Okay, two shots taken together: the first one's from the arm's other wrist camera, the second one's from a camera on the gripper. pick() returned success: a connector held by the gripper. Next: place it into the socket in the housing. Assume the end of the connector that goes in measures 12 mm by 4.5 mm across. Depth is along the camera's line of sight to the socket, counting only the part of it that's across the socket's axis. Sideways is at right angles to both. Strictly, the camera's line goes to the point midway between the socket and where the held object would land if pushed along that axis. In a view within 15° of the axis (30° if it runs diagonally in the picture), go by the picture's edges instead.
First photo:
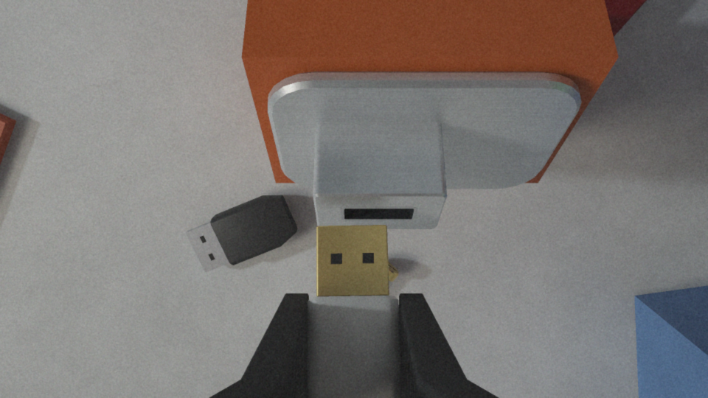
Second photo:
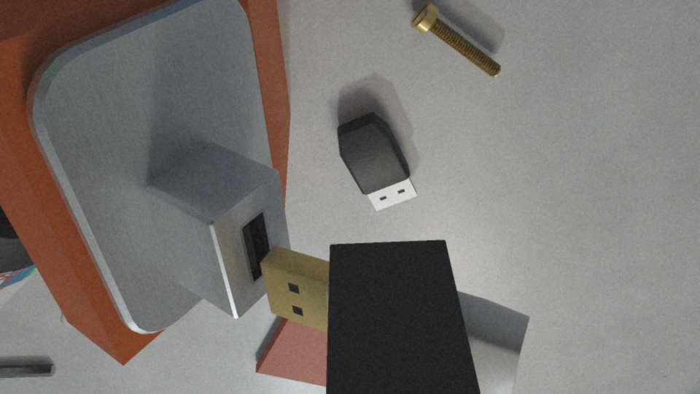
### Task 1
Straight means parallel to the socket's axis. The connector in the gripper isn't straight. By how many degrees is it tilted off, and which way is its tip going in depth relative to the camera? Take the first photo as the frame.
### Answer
11°, tip toward the camera
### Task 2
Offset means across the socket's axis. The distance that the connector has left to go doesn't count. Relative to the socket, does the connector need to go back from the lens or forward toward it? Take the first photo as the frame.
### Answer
Back from the lens, 1.1 mm.
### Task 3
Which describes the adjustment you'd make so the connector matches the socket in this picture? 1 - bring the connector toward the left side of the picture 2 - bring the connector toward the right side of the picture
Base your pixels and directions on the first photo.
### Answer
2
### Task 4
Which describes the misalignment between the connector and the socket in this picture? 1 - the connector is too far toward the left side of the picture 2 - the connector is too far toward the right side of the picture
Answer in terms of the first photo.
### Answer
1
